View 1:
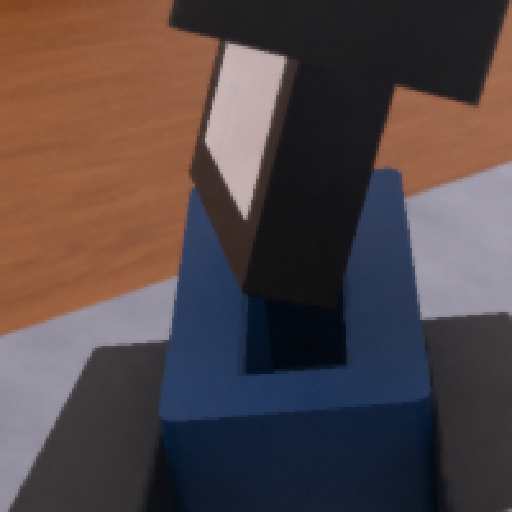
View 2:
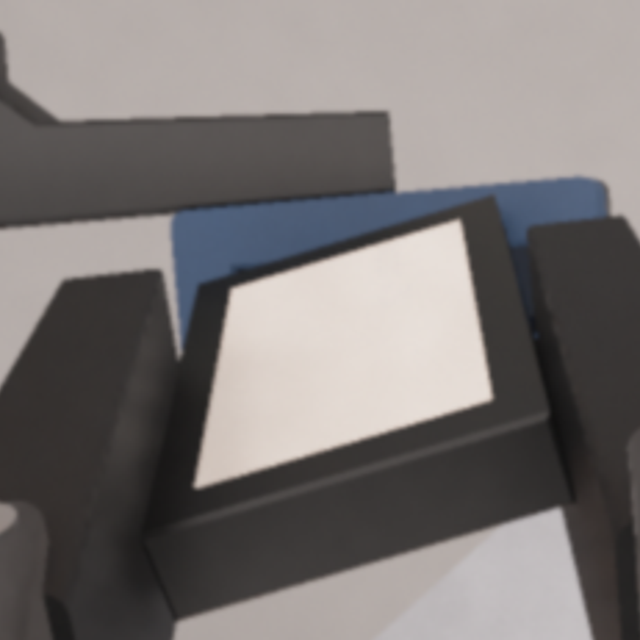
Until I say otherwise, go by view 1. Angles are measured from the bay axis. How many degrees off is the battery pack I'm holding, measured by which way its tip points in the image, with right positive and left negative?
-20°

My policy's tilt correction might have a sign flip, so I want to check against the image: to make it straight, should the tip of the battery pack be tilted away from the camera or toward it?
The tip should be tilted away from the camera.

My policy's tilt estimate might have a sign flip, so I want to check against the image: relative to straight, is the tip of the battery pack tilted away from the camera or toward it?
The tip is tilted toward the camera.

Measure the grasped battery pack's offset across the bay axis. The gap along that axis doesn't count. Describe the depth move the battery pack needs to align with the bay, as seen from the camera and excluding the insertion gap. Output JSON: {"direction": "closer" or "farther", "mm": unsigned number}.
{"direction": "farther", "mm": 1.6}

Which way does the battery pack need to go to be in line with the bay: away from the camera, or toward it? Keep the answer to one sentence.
It needs to go away from the camera.

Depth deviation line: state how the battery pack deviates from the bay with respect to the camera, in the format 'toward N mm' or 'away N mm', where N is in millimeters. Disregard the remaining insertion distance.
toward 1.6 mm

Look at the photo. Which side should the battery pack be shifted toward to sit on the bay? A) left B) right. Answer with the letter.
B

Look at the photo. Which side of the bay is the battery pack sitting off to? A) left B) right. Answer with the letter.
A

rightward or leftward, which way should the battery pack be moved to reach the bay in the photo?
rightward
